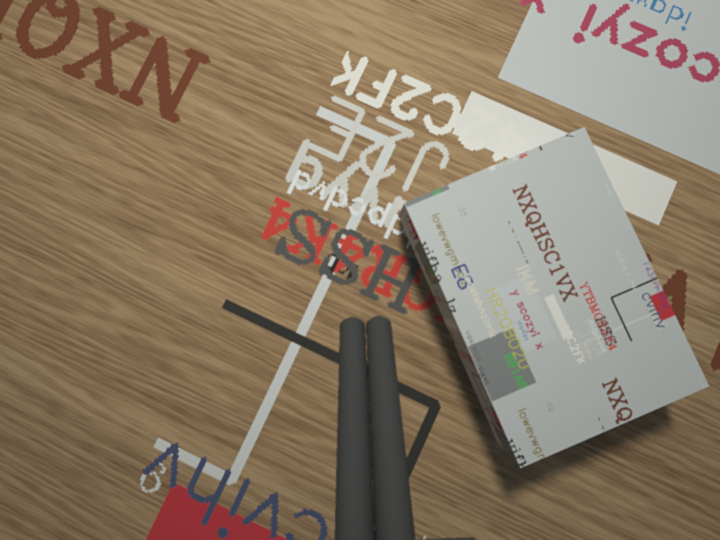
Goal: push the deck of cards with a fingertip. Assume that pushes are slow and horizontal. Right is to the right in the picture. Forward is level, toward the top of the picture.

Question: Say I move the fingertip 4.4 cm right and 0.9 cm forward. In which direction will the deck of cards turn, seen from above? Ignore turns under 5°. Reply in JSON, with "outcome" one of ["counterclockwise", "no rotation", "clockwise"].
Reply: {"outcome": "no rotation"}
